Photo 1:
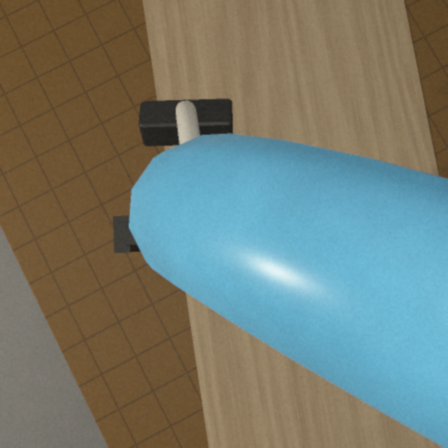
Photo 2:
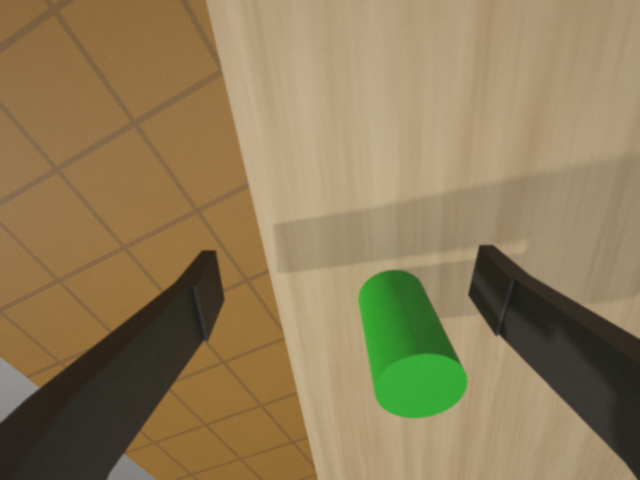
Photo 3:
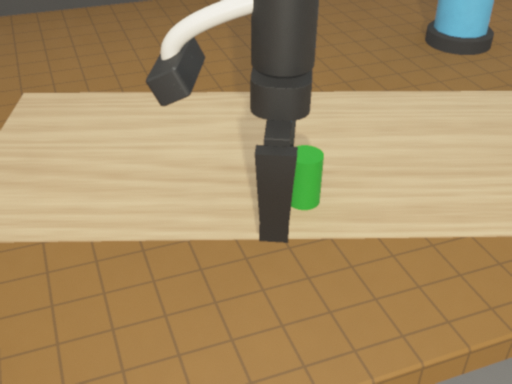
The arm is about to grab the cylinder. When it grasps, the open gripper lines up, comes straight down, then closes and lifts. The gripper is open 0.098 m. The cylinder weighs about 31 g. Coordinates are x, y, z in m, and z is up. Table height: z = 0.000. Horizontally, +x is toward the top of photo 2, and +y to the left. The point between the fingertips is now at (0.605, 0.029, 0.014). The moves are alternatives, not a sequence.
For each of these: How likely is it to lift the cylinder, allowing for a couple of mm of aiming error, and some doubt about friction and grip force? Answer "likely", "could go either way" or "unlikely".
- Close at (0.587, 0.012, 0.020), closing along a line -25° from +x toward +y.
likely
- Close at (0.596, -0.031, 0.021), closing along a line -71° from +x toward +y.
unlikely
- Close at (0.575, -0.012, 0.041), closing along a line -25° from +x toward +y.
could go either way
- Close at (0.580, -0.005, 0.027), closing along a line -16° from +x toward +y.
likely
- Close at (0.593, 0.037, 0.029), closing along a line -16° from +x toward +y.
unlikely
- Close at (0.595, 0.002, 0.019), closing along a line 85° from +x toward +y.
likely
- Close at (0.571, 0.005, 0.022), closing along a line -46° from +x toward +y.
likely
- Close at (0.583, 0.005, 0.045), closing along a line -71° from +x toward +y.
likely
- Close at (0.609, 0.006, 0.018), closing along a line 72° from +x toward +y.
unlikely
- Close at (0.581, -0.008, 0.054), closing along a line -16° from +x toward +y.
unlikely
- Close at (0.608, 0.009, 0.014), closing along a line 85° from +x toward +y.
unlikely
